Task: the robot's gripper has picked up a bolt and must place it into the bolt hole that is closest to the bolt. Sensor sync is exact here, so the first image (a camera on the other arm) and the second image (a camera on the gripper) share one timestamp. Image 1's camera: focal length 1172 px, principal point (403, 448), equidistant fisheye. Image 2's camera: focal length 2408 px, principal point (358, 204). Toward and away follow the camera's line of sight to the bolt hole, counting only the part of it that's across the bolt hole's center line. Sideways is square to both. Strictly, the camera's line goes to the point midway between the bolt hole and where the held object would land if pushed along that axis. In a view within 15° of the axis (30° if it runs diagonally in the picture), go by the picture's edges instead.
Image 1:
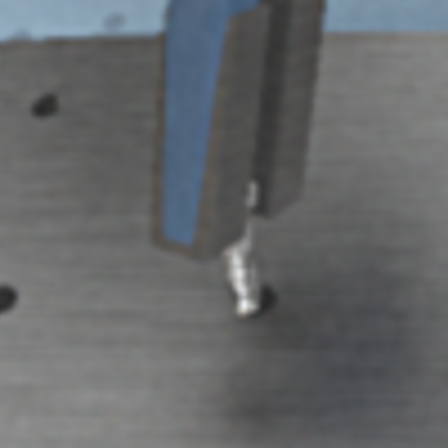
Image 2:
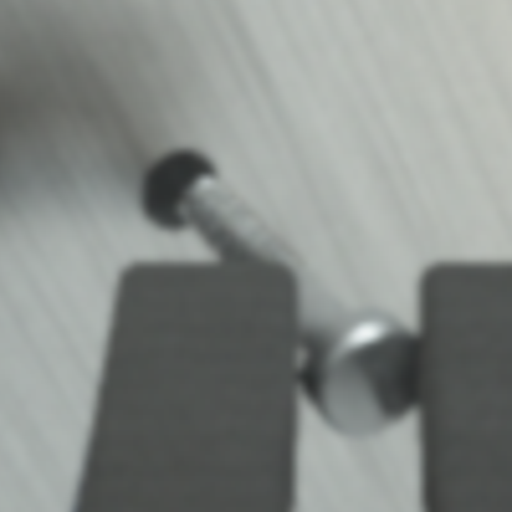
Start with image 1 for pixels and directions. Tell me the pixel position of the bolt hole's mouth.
(258, 299)

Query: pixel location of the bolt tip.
(247, 302)

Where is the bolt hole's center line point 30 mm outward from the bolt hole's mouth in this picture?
(233, 133)

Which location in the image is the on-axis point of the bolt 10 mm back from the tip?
(237, 248)

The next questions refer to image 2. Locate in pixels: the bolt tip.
(207, 203)

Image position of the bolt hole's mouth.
(180, 190)

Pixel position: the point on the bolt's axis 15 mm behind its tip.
(328, 333)

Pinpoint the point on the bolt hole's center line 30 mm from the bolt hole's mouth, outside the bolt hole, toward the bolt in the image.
(493, 433)

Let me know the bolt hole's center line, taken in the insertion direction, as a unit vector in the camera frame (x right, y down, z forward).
[-0.49, -0.34, 0.80]

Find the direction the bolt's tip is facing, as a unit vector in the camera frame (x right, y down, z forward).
[-0.43, -0.40, 0.81]

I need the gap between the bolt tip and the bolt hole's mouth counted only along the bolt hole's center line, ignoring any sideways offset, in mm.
0

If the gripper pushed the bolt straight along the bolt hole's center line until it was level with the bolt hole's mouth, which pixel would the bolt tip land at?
(203, 200)

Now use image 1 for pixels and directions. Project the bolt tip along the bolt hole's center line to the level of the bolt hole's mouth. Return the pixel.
(247, 305)

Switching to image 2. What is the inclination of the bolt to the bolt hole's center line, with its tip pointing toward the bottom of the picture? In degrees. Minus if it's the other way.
-5

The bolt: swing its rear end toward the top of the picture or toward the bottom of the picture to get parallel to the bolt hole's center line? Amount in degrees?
5° up

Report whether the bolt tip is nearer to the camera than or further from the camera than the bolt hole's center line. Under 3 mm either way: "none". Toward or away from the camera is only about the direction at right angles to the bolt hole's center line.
none

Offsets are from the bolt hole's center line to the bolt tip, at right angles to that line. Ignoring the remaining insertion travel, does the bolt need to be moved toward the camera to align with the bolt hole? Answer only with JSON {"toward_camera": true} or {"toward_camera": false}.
{"toward_camera": true}
